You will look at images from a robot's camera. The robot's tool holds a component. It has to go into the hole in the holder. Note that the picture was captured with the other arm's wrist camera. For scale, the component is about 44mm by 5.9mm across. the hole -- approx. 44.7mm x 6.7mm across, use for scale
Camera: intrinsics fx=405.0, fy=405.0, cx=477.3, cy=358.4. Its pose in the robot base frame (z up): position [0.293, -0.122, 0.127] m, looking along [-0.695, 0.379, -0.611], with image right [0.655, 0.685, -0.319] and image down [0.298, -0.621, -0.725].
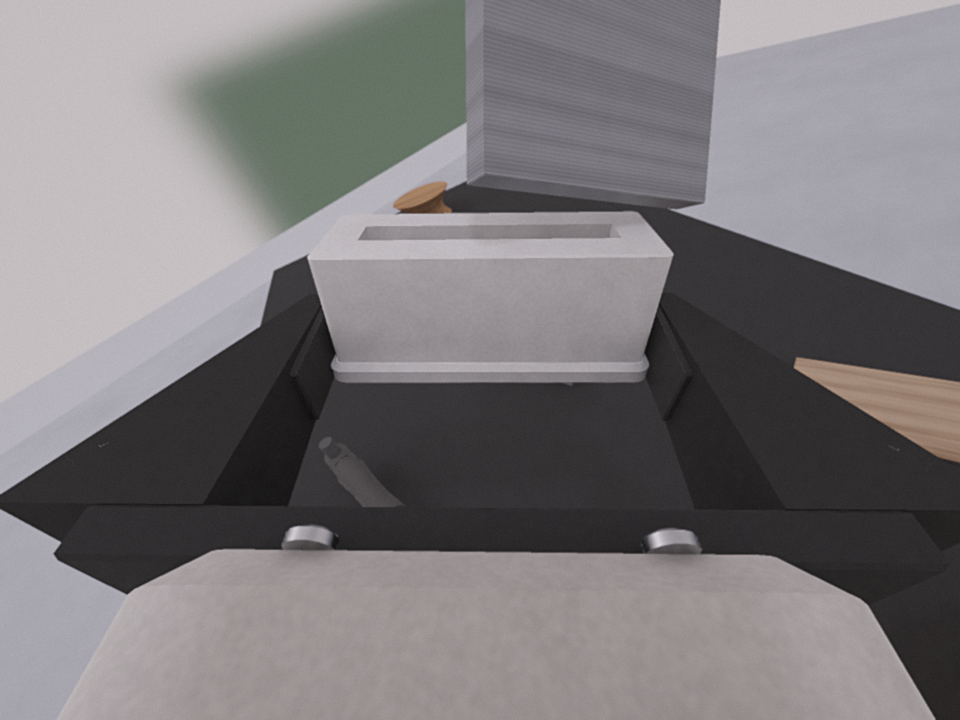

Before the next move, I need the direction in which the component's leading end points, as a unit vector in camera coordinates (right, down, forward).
[0.00, 0.99, 0.15]

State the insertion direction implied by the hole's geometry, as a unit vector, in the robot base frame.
[-0.19, -0.24, -0.95]

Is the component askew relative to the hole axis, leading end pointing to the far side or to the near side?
Near side

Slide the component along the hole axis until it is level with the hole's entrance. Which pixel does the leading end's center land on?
(591,231)

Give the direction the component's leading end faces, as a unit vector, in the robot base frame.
[0.19, -0.55, -0.81]

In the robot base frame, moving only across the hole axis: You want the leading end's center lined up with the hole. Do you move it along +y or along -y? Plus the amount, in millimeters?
12 mm -y

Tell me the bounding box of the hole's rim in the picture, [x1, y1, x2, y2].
[357, 223, 621, 240]

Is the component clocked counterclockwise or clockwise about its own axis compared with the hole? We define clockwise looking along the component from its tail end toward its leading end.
Counterclockwise

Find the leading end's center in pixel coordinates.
(597,195)

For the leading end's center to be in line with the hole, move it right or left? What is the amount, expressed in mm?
18 mm left

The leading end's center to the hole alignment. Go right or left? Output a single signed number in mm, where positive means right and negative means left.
-18

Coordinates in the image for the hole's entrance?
(488,231)
